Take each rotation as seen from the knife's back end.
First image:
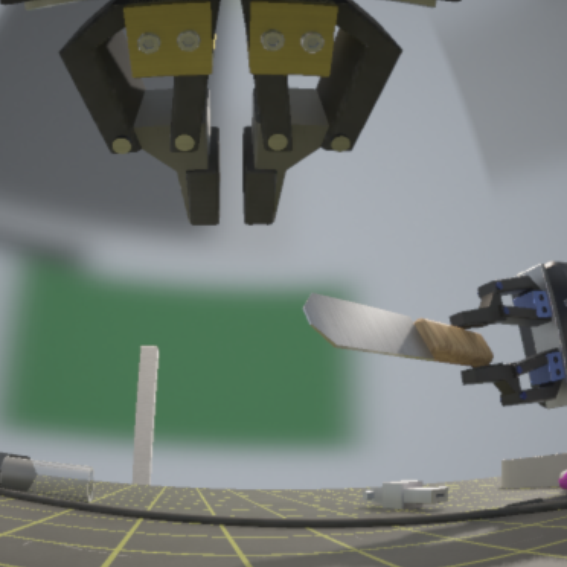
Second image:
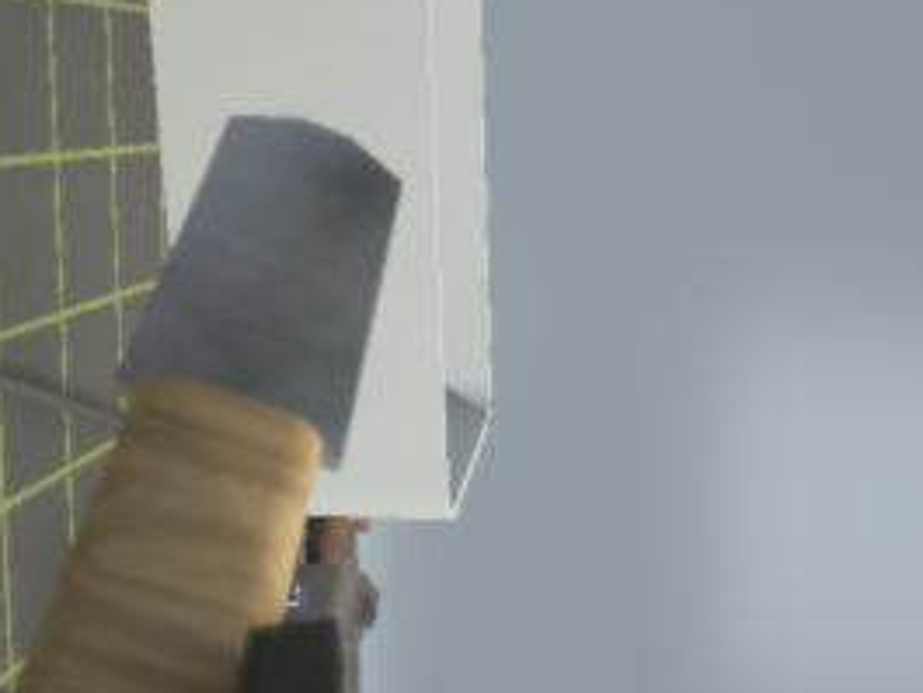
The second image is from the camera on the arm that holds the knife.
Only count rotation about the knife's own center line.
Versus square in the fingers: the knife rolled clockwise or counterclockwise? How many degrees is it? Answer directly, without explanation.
25° clockwise
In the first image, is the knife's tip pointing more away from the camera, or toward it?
Toward
